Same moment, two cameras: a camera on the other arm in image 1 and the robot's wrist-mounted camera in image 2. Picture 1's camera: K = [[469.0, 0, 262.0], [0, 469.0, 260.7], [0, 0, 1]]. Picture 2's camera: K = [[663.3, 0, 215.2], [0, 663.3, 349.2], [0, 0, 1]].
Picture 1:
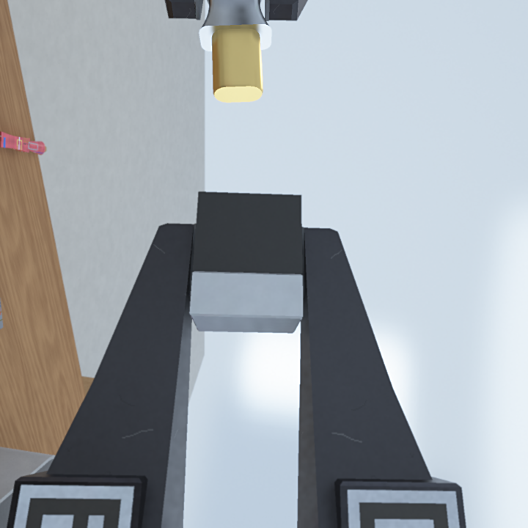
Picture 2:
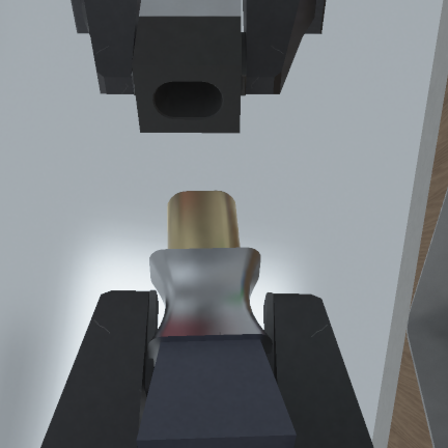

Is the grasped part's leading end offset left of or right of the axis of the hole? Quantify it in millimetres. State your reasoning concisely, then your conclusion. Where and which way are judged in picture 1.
Tip at x=238, y=94, hole at x=249, y=209
Gap along the axis ≈ 28.1 mm
Pushed straight in, it lands at x=233, y=208
Its miss has a component of 16.2 px left
Scale that way ≈ 4.9 px/mm
Offset = 16.2 / 4.9 = 3.3 mm
So: left, 3.3 mm

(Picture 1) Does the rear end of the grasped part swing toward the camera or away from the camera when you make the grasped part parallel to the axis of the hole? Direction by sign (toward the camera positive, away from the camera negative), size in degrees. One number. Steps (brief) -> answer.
Tip at x=238, y=94
20 mm back along its center line: x=235, y=19
If it were straight, that would be at x=241, y=25
The difference has a component of 5.8 px toward the camera
At about 3.43 px/mm, that's 5.8 / 3.43 = 1.7 mm
Its rear end leans asin(1.7 / 20) = 5° that way, so its tip points away from the camera
So: -5

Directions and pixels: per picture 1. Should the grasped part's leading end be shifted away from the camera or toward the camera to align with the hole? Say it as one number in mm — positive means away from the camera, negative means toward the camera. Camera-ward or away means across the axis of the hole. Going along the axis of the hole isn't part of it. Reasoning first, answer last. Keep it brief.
Picture 1: tip at x=238, y=94, hole at x=249, y=209
Picture 2: tip at x=201, y=205, hole at x=188, y=100
Let g be the gap along the axis, d the offset away from picture 1's camera, and s the offset to the right in picture 1
s ≈ -3.3 mm
In picture 1 it looks 25.5 mm out along the axis: 0.9 g - 0.43 d - 0.01 s = 25.5
In picture 2 it looks 15.8 mm out along the axis: 0.59 g + 0.8 d + 0.1 s = 15.8
Solving: g = 28.0 mm, d = -0.5 mm
So: 0.5

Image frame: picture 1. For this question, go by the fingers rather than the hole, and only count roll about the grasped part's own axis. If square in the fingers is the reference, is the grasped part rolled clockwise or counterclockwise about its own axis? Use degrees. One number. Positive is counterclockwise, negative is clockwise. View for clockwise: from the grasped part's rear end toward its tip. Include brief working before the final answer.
Across its tip, its midline runs from x=214, y=95 to x=261, y=93
Square in the fingers, that would run from x=214, y=95 to x=261, y=93
So it's rolled about 0°
So: 0

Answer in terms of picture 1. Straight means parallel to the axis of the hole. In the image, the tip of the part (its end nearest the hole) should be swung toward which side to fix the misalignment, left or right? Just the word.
left

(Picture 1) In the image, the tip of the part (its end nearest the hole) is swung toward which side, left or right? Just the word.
right
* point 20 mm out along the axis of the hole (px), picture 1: x=252, y=127
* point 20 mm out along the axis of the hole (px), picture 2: x=183, y=173
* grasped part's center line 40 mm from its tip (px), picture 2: x=213, y=409
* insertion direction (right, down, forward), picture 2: [0.02, -0.83, 0.55]
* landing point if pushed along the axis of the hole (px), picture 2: x=205, y=98
